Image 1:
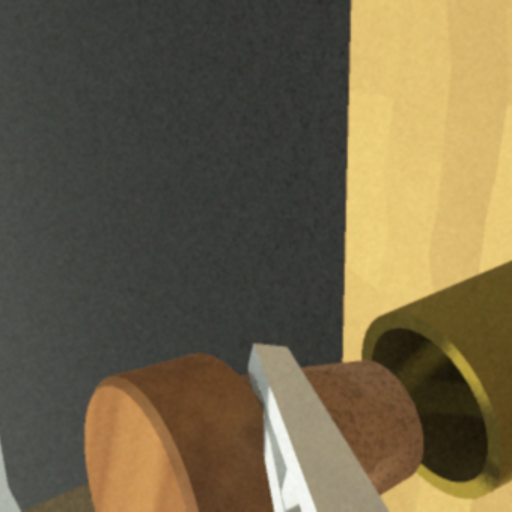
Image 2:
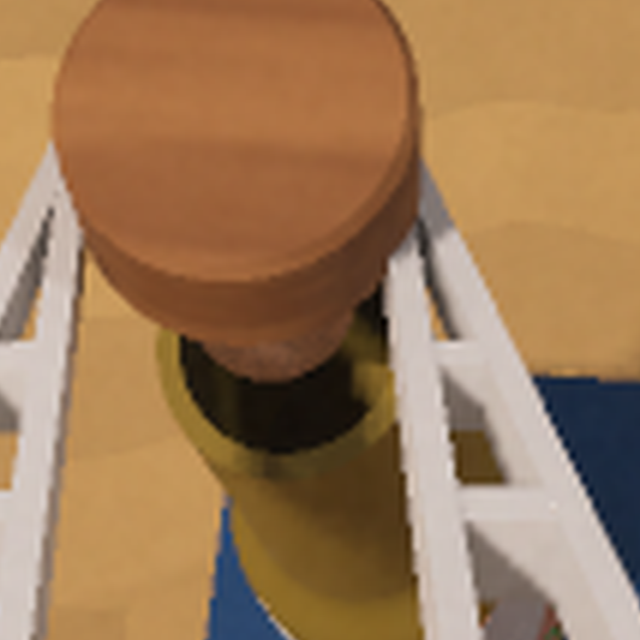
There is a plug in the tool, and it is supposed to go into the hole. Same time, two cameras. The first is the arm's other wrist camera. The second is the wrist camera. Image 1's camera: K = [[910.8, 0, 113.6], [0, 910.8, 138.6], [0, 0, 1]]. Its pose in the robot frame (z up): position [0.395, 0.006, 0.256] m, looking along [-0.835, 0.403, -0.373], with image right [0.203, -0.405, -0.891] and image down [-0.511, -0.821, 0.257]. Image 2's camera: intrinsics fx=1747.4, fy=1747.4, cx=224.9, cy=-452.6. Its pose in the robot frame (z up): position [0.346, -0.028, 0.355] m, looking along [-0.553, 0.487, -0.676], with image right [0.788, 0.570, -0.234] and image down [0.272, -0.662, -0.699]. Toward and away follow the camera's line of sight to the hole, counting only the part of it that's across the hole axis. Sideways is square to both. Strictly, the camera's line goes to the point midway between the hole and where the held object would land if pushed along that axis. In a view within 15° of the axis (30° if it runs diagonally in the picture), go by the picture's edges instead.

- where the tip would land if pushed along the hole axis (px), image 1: [420, 400]

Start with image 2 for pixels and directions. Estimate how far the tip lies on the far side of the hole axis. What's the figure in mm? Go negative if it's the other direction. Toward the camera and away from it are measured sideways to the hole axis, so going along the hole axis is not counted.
1.0

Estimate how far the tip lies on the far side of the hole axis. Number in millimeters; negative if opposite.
1.0
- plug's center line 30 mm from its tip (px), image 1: [201, 480]
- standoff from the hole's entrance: 7.7 mm
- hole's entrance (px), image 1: [425, 404]
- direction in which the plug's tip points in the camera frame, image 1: [0.89, -0.13, 0.43]
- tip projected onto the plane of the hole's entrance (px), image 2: [287, 322]
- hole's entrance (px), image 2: [288, 333]
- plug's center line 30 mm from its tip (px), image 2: [243, 147]
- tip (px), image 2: [271, 291]
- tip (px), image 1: [379, 419]
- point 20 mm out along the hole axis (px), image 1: [314, 457]
